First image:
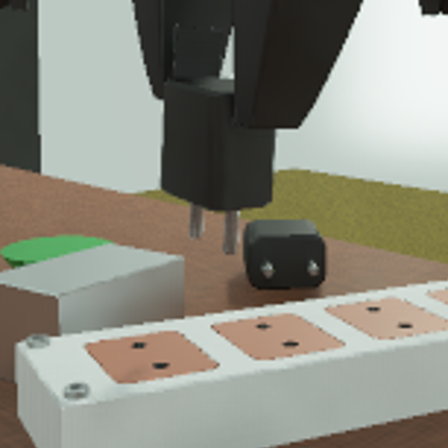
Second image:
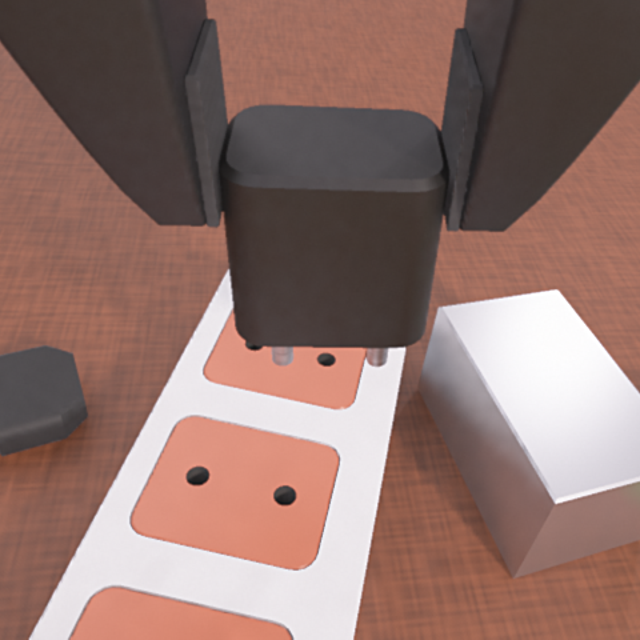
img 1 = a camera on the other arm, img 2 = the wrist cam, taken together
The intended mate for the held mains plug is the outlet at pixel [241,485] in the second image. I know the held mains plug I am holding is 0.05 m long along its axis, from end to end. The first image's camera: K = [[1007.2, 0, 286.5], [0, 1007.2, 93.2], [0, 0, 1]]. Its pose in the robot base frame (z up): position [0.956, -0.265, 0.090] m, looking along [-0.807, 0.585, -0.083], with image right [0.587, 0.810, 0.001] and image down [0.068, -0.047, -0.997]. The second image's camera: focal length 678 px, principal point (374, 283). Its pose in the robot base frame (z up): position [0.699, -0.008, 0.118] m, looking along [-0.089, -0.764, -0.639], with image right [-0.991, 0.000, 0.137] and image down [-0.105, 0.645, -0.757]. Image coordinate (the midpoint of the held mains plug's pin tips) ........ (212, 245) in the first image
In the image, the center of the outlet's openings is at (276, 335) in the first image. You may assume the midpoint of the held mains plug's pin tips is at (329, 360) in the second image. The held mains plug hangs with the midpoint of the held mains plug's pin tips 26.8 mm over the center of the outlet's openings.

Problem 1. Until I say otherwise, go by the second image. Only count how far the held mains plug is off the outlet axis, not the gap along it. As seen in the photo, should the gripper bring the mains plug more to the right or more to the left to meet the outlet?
It should bring it more to the left.
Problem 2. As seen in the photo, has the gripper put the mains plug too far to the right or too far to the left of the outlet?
It has put it too far to the right.
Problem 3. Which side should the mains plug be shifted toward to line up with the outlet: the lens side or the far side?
the lens side
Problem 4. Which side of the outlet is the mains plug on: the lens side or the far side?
the far side
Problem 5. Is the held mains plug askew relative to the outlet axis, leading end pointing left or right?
right
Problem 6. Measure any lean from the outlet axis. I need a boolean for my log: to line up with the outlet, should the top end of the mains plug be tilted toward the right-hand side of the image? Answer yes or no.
yes
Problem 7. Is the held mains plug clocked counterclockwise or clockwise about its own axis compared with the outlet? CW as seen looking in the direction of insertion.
counterclockwise
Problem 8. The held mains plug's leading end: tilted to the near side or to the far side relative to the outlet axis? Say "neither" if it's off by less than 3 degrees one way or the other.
neither
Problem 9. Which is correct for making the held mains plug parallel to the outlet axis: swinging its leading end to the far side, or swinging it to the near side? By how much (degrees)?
1 degree to the near side
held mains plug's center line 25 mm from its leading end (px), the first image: (216, 166)
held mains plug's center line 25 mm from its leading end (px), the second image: (332, 265)
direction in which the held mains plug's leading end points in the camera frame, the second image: [-0.06, 0.75, 0.66]
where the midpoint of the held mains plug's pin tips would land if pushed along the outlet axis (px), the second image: (318, 440)
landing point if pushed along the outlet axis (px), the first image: (212, 330)
